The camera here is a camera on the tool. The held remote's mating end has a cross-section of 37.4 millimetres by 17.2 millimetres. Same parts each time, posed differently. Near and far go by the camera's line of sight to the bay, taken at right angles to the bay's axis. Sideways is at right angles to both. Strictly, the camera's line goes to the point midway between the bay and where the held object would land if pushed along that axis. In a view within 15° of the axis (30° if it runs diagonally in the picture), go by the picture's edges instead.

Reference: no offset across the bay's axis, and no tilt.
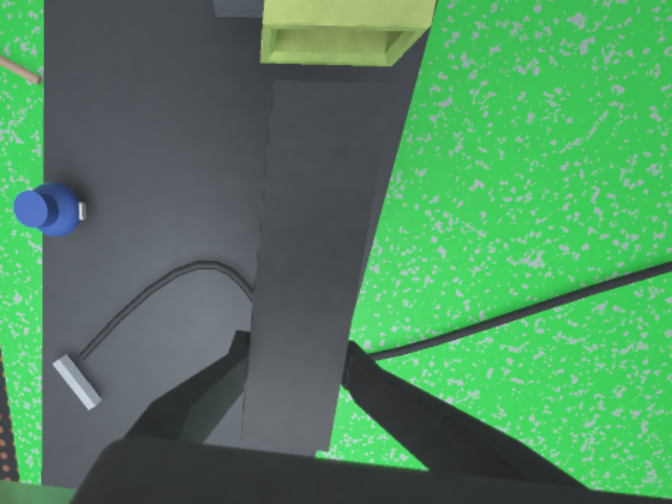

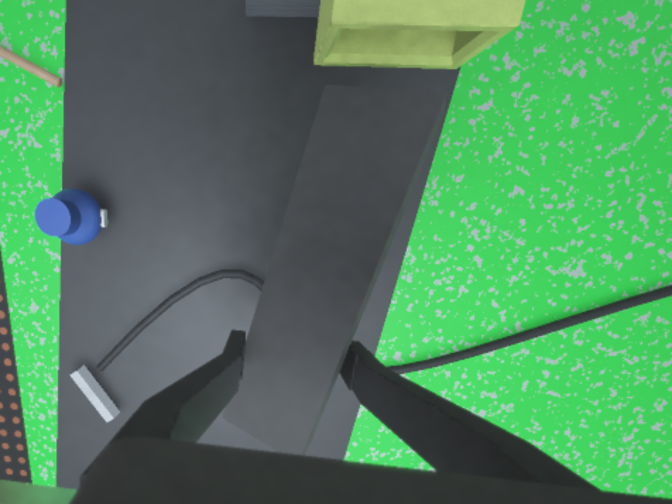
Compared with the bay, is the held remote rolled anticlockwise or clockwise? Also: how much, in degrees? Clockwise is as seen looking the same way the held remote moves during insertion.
27° anticlockwise
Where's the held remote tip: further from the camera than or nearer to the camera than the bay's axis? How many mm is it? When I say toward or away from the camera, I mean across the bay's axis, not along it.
8.3 mm further
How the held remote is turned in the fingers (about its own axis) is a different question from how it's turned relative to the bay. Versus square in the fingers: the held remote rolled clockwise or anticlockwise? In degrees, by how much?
27° anticlockwise
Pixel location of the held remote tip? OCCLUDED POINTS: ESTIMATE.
(384, 99)
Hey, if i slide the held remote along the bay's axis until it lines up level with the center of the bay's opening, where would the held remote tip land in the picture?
(390, 60)
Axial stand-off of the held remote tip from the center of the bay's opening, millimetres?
11.3 mm

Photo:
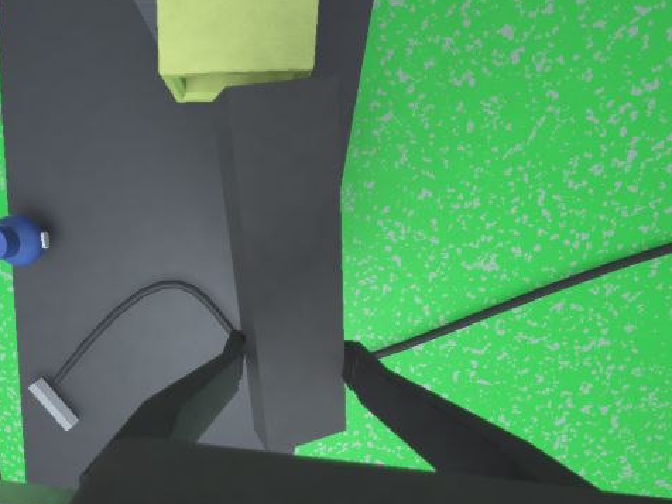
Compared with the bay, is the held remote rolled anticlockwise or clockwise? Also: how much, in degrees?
20° clockwise
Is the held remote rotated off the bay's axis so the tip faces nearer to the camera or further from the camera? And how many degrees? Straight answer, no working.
6° nearer
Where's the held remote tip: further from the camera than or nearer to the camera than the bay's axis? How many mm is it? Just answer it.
9.1 mm nearer
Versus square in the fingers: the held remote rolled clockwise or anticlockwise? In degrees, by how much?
21° clockwise
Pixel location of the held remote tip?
(272, 89)
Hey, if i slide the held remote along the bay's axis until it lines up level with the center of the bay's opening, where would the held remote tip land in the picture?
(272, 76)
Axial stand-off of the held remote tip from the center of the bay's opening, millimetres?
3.6 mm

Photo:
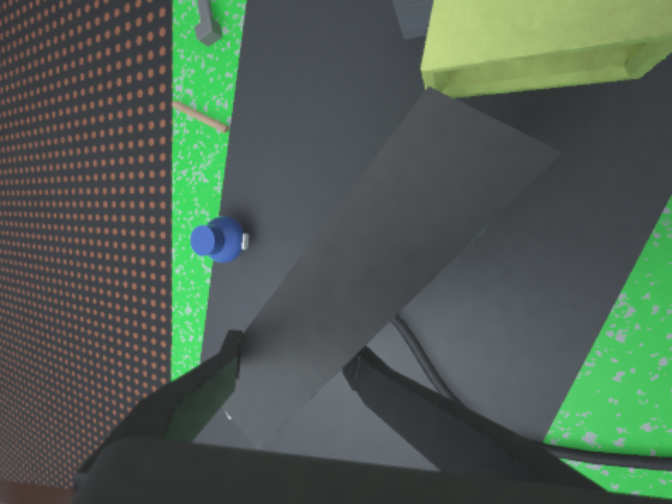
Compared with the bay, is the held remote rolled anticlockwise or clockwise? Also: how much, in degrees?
2° anticlockwise
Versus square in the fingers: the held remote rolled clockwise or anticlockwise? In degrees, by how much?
35° anticlockwise
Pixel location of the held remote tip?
(489, 125)
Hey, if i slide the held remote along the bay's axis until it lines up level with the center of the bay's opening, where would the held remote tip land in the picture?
(501, 76)
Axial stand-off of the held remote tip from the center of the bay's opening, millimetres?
12.3 mm

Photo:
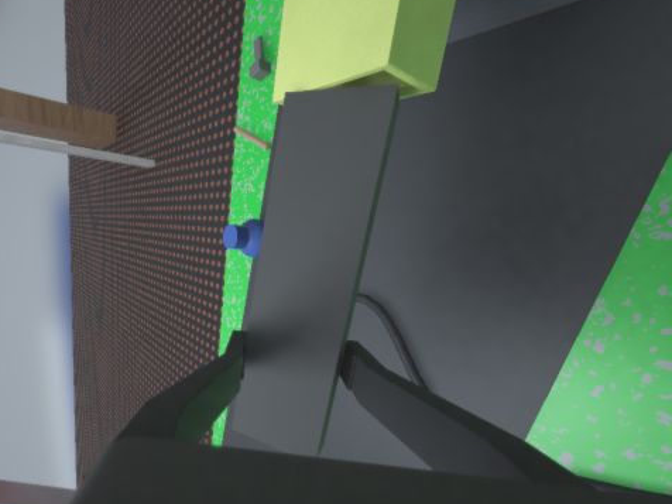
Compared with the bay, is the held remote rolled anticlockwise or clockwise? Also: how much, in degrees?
27° clockwise
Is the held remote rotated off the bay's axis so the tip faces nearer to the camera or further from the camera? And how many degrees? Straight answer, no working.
3° further
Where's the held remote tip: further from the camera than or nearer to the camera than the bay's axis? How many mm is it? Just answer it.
2.0 mm nearer
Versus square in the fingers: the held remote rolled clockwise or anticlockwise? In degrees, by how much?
24° anticlockwise
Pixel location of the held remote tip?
(341, 98)
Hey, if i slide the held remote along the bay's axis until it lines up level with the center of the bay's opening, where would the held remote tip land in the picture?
(342, 95)
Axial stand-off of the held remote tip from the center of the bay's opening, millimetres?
1.0 mm
